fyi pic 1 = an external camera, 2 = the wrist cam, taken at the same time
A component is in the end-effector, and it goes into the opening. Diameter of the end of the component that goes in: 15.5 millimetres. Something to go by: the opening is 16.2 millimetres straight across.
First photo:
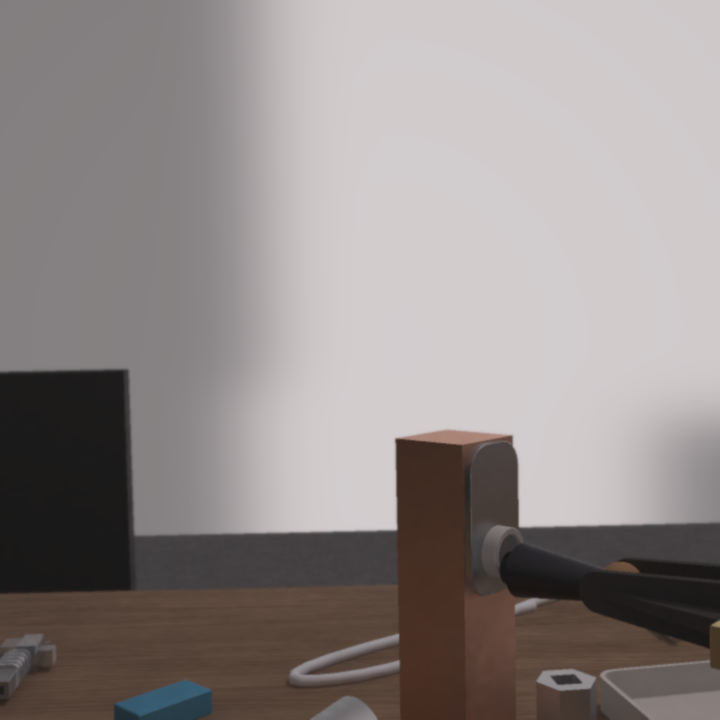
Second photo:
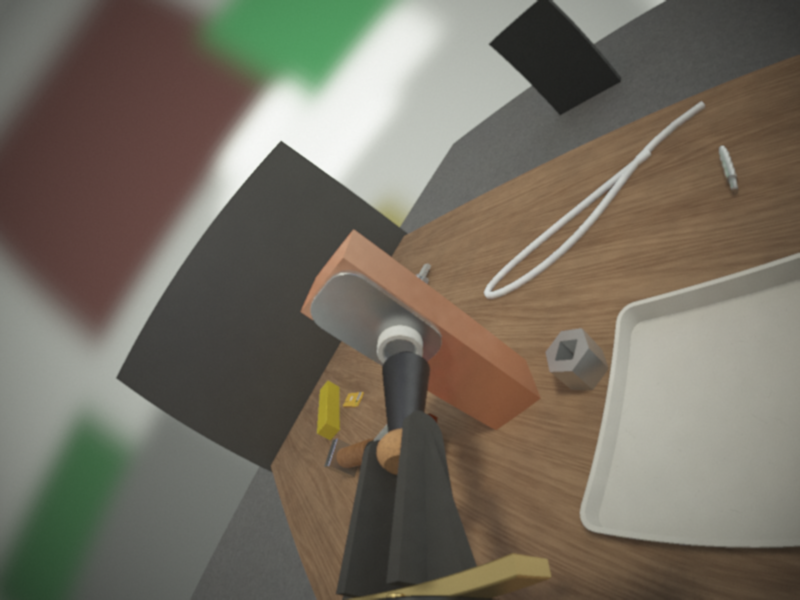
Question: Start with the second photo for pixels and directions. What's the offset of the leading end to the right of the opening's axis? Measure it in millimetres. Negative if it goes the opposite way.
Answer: 3.2

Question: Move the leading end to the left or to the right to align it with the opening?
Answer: Left

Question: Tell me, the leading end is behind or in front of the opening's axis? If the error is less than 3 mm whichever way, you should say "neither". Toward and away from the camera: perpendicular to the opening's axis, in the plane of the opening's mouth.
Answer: Behind

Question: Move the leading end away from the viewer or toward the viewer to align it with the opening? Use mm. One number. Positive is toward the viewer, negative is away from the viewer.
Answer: 5.5
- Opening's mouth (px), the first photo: (510, 553)
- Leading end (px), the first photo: (509, 567)
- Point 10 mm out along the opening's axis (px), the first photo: (529, 556)
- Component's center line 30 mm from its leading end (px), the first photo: (566, 578)
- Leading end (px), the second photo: (406, 362)
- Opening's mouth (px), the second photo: (400, 352)
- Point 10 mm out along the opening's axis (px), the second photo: (399, 365)
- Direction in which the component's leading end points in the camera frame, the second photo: [0.03, -0.52, 0.86]
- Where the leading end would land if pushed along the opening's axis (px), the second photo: (406, 361)
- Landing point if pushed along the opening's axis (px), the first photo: (507, 567)

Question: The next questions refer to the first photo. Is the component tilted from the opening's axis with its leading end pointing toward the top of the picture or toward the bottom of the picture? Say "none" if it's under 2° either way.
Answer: none
